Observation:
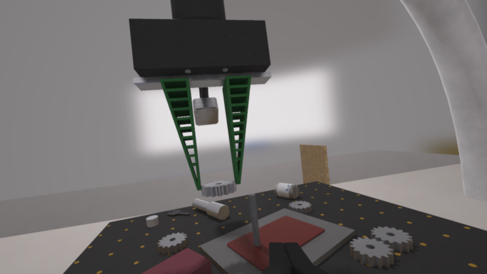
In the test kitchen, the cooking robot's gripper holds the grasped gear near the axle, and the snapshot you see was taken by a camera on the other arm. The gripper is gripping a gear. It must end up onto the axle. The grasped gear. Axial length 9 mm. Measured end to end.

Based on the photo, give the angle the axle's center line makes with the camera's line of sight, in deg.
73°

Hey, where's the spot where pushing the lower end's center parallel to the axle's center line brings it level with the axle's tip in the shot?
(220, 203)

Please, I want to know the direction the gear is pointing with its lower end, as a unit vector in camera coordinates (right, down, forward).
[0.12, 0.99, -0.04]

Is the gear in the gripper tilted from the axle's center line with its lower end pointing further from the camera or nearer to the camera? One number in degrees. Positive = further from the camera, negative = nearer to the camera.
-4

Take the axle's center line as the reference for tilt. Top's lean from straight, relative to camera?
4° away from the camera.

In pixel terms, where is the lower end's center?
(219, 192)

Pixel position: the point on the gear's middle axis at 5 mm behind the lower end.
(218, 187)

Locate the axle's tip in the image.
(251, 194)

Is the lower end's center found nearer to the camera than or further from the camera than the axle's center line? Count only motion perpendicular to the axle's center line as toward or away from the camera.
Nearer

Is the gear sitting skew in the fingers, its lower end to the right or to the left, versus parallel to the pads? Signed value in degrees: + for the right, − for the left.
0
